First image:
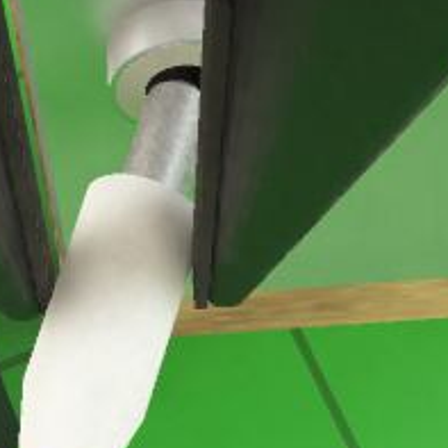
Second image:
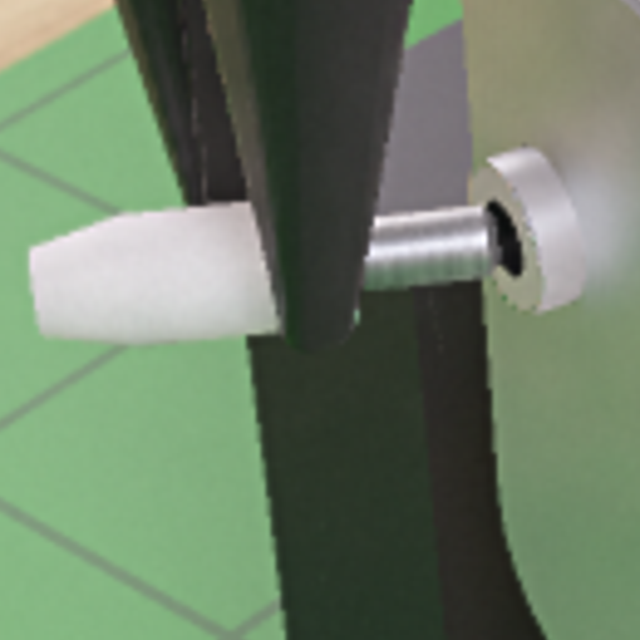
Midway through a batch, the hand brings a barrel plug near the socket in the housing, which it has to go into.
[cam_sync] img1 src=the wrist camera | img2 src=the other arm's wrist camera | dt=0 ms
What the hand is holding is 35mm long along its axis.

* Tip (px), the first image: (182, 95)
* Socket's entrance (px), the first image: (182, 88)
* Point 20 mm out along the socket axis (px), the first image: (197, 310)
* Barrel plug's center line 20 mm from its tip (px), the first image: (113, 309)
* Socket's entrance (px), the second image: (505, 238)
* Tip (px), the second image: (495, 240)
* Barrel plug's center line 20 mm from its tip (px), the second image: (233, 270)
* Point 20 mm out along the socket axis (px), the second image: (266, 320)
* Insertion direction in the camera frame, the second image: [0.89, -0.34, 0.31]
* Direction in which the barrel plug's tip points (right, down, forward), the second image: [0.99, -0.12, 0.06]
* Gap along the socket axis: 0.8 mm
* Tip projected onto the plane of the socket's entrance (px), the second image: (505, 237)
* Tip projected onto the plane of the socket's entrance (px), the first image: (182, 87)
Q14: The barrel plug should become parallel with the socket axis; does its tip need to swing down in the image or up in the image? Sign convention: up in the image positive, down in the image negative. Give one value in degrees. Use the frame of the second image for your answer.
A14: 12
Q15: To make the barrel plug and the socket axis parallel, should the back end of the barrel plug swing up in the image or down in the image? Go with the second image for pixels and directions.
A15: Down
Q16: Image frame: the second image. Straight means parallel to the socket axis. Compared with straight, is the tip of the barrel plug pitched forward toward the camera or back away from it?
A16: The tip is pitched forward toward the camera.
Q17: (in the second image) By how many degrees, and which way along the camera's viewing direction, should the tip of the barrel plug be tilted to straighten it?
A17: 16° away from the camera
